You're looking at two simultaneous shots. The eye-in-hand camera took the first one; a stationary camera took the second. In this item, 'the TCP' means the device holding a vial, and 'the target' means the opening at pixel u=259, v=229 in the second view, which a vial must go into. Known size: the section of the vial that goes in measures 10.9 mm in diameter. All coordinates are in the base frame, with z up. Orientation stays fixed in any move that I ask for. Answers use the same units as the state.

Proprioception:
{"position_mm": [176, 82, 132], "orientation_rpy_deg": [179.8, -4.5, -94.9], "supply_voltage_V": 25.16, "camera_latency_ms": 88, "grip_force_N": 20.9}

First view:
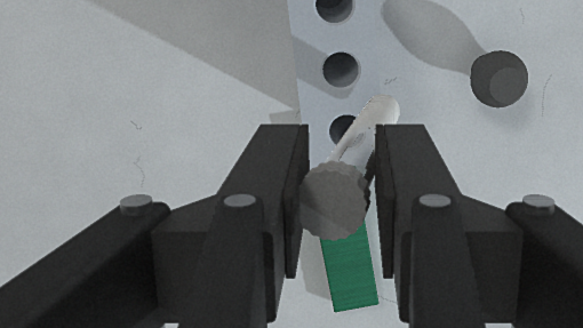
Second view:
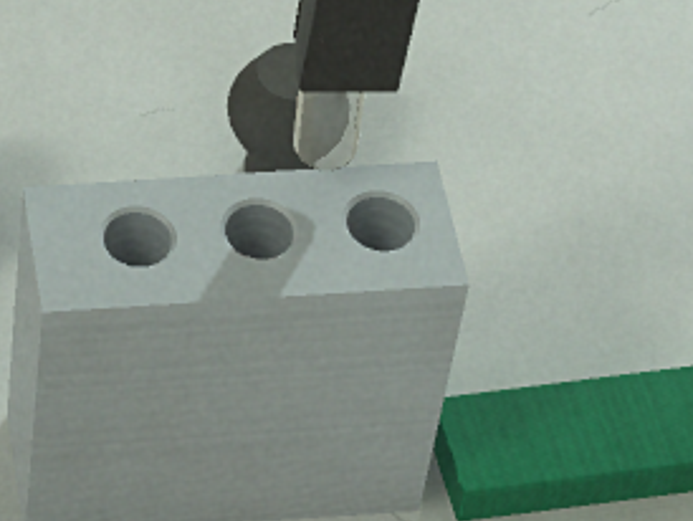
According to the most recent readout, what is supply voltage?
25.16 V

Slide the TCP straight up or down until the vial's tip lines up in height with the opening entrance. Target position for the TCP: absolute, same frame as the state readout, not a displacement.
[176, 82, 125]

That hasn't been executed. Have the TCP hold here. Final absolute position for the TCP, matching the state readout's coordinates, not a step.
[176, 82, 132]
